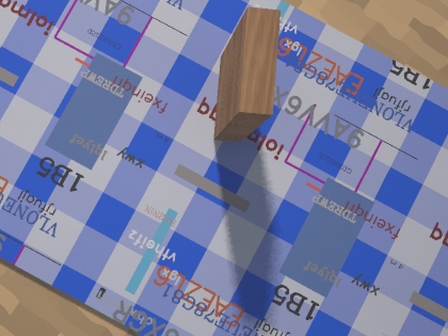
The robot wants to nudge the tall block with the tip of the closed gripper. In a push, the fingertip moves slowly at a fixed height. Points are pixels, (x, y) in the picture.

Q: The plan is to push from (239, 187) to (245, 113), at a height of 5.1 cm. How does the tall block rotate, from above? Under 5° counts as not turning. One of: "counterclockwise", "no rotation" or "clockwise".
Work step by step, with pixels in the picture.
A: In the picture, it goes mostly up.
The center of mass is at (243, 82). Projected to the push's height, it's at (249, 74).
The push's line passes through the center of mass.
Pushing up, through the center of mass, slides it with almost no turn.
Answer: no rotation
